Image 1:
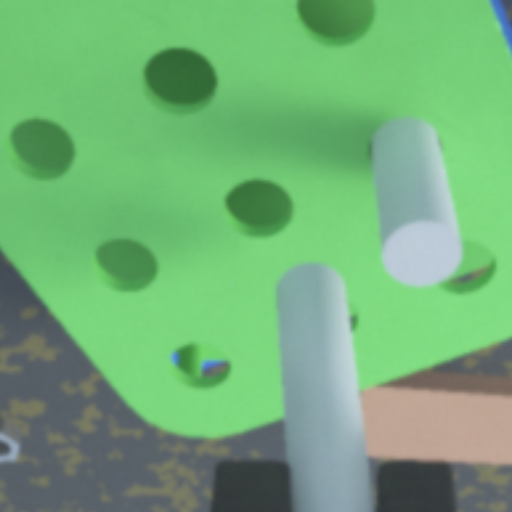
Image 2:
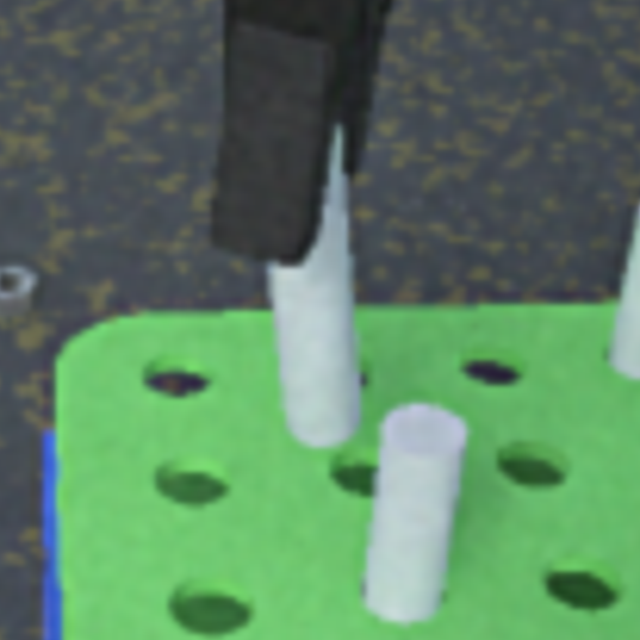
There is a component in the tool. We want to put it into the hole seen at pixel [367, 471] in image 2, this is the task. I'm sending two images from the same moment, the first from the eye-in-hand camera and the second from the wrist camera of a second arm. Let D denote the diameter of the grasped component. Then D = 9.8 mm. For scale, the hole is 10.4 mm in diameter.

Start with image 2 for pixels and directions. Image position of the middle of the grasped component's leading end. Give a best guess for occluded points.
(324, 424)
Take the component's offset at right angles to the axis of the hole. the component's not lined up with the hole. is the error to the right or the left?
to the left
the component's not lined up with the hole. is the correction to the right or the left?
to the right
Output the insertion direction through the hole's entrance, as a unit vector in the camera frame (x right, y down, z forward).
[-0.10, 0.82, 0.56]
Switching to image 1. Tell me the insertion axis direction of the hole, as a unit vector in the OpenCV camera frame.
[-0.02, -0.65, 0.76]
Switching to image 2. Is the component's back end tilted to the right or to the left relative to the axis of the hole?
left
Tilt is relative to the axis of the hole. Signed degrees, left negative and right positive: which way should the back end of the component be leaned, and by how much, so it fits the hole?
+9°
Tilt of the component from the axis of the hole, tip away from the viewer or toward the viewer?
away
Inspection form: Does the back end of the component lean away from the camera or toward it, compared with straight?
The back end leans 2° toward the camera.
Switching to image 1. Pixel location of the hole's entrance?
(258, 209)
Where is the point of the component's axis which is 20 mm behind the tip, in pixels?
(320, 396)
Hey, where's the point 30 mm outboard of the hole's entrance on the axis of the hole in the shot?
(249, 342)
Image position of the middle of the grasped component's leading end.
(309, 284)
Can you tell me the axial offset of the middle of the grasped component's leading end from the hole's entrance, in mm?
12.1
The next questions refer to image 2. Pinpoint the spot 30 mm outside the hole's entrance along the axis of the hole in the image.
(389, 286)
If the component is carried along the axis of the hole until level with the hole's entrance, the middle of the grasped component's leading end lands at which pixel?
(317, 496)
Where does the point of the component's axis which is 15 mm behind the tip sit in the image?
(315, 329)
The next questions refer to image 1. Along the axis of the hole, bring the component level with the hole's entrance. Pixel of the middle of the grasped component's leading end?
(309, 235)
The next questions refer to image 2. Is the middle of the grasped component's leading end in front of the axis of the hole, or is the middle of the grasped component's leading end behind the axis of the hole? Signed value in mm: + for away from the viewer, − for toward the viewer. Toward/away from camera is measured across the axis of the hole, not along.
-6.3
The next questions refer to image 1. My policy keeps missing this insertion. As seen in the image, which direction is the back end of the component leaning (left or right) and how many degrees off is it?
Right, 4 degrees
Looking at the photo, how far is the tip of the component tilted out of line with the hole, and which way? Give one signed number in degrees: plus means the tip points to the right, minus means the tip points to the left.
-4°
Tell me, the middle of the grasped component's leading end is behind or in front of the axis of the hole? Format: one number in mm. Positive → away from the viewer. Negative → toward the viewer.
4.5
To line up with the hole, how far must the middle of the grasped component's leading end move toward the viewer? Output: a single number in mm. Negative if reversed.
4.5
